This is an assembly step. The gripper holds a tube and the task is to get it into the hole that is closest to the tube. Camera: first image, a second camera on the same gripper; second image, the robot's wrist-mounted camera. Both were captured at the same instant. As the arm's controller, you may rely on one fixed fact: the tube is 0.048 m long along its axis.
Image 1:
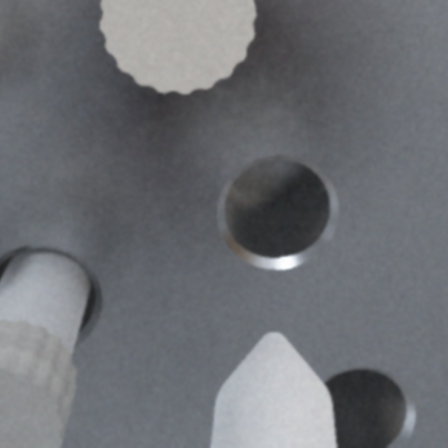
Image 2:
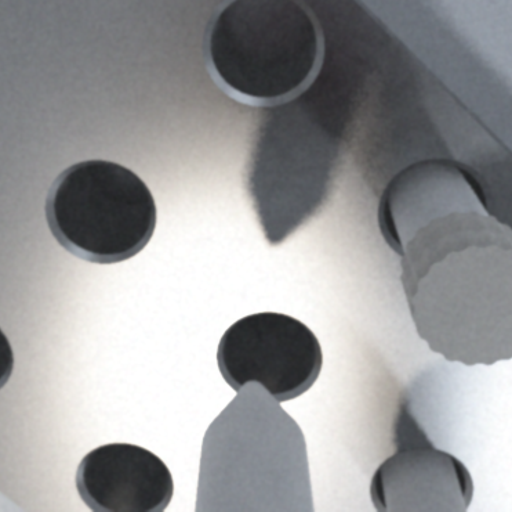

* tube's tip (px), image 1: (273, 343)
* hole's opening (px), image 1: (278, 212)
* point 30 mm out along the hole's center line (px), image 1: (300, 334)
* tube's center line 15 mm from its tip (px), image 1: (273, 433)
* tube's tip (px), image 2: (252, 391)
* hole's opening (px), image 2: (268, 358)
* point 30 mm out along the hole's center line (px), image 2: (263, 503)
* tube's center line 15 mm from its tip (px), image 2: (253, 468)
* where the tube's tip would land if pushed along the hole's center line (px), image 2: (258, 314)
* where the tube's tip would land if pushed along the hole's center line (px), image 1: (264, 265)
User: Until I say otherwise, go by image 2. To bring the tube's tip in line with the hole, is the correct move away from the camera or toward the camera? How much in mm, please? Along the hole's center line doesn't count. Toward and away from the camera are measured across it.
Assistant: away, 8 mm
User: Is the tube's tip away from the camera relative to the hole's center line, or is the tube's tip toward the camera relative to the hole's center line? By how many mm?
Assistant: toward, 8 mm
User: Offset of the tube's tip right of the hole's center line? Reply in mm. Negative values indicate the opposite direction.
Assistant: -2
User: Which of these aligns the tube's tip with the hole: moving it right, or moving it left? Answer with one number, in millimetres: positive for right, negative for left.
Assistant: 2
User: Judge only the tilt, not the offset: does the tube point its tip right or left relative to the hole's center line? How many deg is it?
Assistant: left, 3°
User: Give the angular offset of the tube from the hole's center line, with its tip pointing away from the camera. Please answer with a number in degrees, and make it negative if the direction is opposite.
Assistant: 4
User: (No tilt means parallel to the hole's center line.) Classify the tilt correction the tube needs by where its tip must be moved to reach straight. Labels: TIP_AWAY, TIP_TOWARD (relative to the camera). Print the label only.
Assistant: TIP_TOWARD
